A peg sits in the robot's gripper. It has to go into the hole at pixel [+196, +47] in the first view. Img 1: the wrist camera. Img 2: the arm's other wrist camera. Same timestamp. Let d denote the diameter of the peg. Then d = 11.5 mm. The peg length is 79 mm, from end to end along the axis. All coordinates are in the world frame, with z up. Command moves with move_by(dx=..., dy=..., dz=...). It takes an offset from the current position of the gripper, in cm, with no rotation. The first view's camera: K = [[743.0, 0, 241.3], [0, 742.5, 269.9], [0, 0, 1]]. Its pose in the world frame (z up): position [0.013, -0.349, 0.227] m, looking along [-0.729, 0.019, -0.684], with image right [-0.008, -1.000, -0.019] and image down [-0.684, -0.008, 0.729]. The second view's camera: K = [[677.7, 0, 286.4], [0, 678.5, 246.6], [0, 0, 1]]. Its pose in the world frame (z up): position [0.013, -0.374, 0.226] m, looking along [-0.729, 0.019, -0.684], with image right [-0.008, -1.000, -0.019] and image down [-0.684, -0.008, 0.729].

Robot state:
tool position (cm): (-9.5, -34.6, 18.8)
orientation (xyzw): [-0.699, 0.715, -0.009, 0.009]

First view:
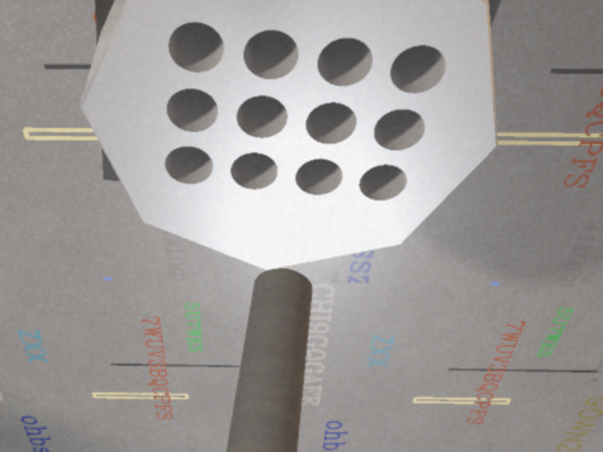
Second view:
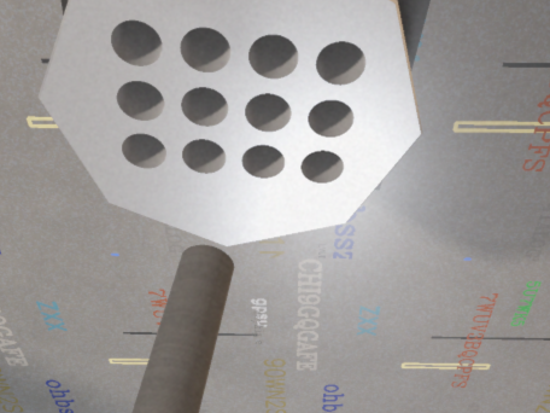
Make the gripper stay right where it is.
move_by(dx=0.0, dy=0.0, dz=0.0)
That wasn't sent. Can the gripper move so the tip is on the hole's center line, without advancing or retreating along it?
move_by(dx=2.6, dy=1.8, dz=0.0)
